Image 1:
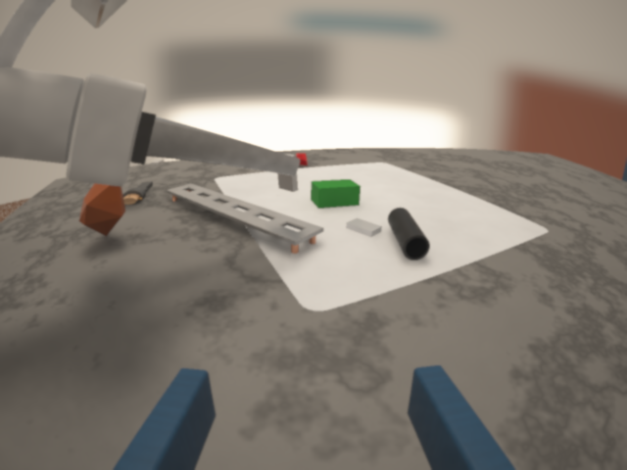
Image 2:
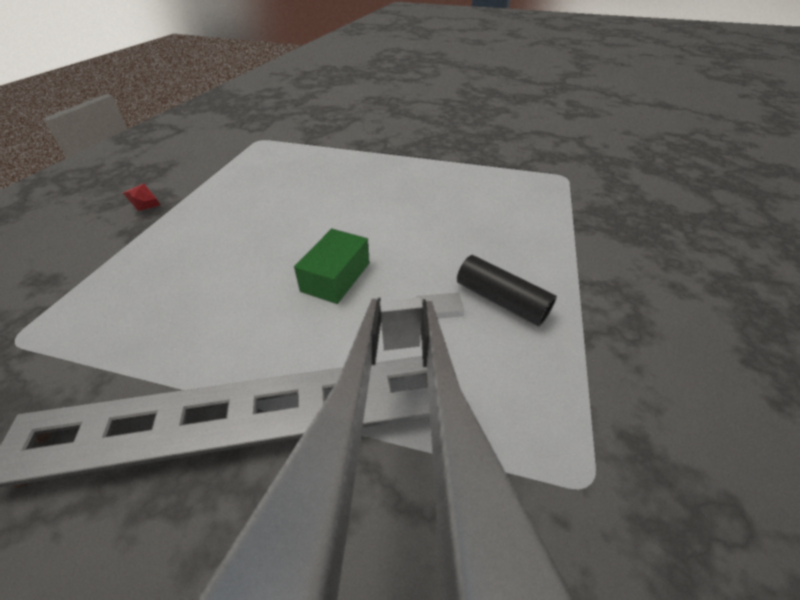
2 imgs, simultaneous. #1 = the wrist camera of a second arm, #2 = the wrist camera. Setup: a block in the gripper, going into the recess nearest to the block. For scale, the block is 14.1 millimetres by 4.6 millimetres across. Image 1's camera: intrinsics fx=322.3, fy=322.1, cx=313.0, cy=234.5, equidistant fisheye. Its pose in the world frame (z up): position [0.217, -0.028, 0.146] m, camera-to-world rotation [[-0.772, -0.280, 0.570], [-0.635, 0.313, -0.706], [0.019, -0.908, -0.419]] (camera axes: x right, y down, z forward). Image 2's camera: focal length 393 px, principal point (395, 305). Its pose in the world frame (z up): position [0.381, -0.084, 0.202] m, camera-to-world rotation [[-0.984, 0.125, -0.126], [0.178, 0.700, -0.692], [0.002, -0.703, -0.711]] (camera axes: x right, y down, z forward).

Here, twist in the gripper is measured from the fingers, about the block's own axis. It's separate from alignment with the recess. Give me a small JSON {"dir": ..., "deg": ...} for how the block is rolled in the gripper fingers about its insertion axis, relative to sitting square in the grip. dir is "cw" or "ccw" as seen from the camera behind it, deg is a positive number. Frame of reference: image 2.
{"dir": "ccw", "deg": 10}

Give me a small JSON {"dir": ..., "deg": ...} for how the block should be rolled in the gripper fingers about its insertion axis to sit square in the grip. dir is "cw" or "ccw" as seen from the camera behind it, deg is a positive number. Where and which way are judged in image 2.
{"dir": "cw", "deg": 10}

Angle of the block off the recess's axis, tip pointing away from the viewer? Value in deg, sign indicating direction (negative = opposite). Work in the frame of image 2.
5

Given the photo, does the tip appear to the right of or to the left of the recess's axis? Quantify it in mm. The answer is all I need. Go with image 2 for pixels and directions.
left, 4 mm

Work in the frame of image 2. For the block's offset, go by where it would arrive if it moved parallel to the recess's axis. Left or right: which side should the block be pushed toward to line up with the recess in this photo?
right
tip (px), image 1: (288, 189)
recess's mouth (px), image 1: (292, 226)
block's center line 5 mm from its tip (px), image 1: (287, 182)
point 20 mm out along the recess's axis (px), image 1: (292, 198)
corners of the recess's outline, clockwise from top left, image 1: (279, 224), (287, 221), (305, 227), (297, 231)
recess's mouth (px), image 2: (409, 381)
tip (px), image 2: (401, 344)
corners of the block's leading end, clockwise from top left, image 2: (382, 341), (418, 337), (420, 346), (383, 351)
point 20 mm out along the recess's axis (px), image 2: (410, 352)
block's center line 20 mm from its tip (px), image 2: (401, 311)
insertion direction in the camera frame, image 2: [0.00, 0.70, 0.71]
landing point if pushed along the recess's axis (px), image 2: (400, 381)
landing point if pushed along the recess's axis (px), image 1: (288, 224)
